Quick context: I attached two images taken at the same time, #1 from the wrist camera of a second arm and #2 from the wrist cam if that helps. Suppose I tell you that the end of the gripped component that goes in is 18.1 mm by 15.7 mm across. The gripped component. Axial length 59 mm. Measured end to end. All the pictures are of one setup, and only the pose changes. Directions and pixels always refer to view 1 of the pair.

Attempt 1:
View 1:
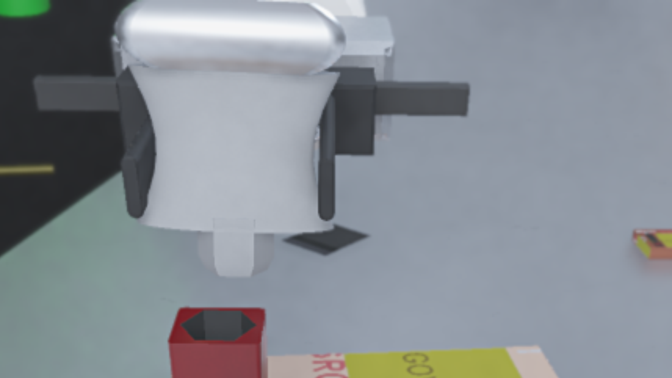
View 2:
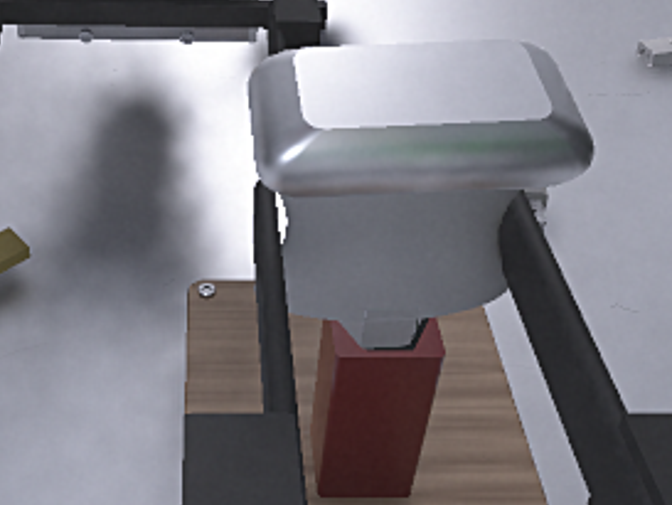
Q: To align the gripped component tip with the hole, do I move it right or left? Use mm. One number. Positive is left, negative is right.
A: 5.1

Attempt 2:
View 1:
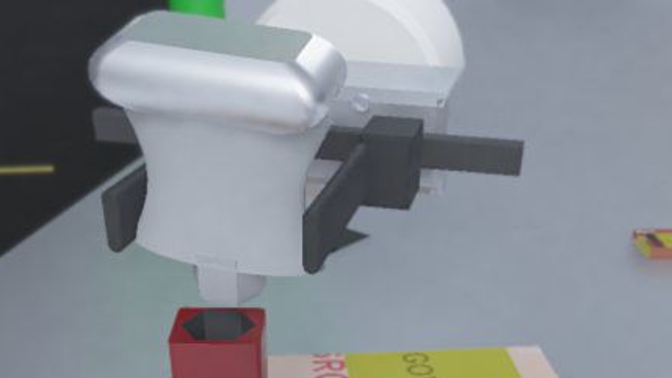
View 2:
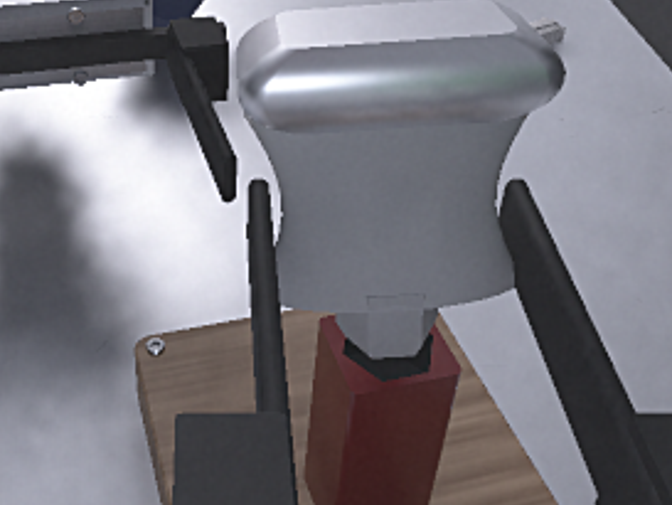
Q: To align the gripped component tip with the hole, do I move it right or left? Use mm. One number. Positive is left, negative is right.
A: 3.3

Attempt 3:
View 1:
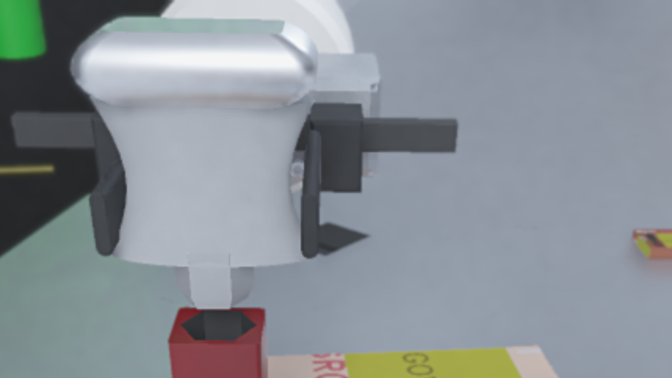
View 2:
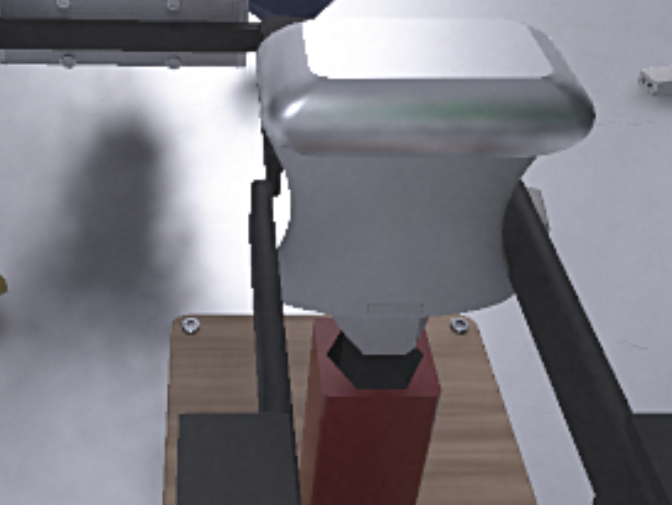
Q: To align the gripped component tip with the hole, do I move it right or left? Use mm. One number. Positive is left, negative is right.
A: 0.0

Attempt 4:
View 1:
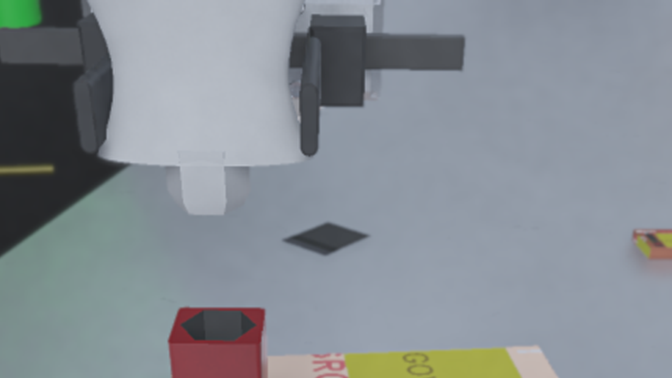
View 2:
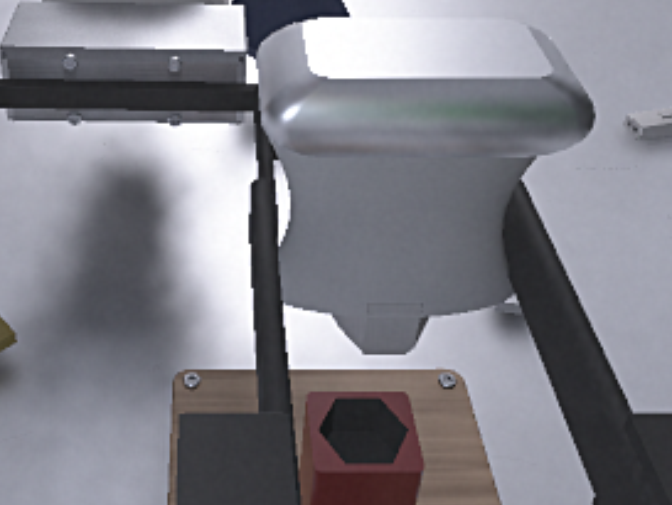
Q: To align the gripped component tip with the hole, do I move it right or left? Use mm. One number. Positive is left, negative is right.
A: 0.0
